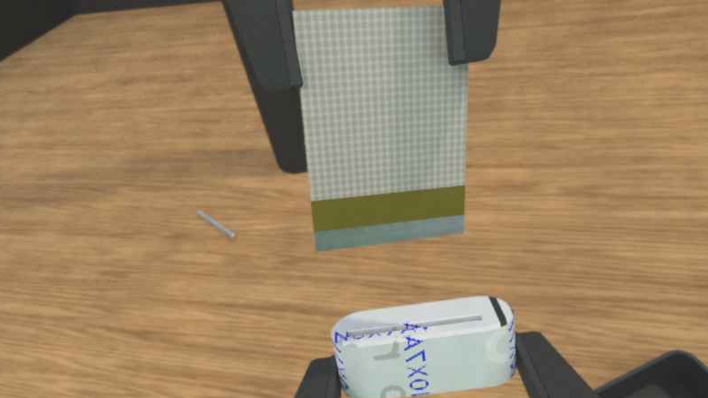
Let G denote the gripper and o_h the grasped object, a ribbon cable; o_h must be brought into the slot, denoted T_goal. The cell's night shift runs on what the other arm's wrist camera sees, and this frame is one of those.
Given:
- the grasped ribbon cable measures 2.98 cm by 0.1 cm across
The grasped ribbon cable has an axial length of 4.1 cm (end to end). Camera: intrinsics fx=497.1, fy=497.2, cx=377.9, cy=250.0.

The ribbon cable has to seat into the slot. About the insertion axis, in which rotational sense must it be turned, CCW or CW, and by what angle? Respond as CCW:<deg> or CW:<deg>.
CW:12
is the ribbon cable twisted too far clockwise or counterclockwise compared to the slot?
counterclockwise
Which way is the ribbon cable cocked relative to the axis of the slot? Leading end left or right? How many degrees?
6° left
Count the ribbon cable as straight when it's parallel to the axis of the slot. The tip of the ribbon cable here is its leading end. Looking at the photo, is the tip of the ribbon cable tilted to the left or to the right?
To the left.
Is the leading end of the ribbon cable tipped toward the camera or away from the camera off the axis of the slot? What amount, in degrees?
0°
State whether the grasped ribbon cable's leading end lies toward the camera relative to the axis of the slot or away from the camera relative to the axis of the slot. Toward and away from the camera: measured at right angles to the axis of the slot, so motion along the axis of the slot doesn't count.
toward
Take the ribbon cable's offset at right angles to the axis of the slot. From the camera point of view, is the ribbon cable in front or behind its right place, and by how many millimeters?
In front, 8.4 mm
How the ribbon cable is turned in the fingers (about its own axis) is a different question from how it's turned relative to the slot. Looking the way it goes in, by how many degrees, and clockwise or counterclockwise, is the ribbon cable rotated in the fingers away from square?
It's rotated 12° counterclockwise away from square.
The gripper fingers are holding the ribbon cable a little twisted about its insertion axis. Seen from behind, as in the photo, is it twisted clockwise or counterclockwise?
Counterclockwise
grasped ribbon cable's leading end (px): (391, 241)
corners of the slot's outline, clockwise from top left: (347, 331), (479, 314), (482, 319), (347, 336)
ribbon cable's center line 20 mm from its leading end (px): (388, 139)
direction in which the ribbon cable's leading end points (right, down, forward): [0.04, 0.92, 0.39]
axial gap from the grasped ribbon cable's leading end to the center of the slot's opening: 2.48 cm
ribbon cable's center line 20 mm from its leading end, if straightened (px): (376, 140)
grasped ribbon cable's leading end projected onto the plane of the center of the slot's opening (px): (406, 347)
